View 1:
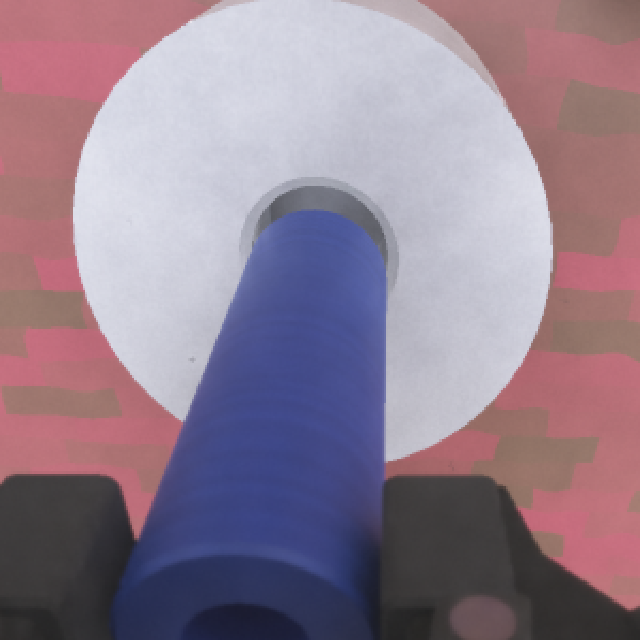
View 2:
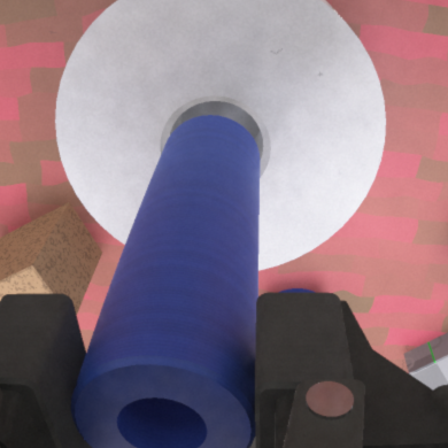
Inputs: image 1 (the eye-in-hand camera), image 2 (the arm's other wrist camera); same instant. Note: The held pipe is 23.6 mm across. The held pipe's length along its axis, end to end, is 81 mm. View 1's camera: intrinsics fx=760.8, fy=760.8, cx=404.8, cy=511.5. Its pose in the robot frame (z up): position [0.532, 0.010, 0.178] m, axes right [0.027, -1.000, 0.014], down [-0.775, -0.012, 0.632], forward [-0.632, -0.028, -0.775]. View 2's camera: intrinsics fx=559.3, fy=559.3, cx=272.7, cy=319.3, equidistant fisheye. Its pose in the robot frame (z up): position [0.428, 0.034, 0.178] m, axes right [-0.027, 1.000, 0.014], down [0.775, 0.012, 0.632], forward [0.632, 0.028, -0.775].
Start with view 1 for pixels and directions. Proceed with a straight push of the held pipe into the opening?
Yes. It's lined up and straight, so slide it straight in.
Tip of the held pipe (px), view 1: (317,280)
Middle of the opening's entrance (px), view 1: (319,260)
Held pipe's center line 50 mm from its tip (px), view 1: (285,446)
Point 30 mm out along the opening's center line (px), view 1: (304,336)
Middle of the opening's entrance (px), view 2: (215,148)
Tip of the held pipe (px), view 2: (211,160)
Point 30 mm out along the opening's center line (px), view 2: (204,201)
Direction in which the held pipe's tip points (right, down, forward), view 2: [-0.01, -0.64, 0.77]
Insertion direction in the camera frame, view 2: [-0.01, -0.63, 0.77]
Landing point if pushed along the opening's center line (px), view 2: (213,147)
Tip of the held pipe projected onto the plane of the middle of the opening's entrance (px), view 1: (321,261)
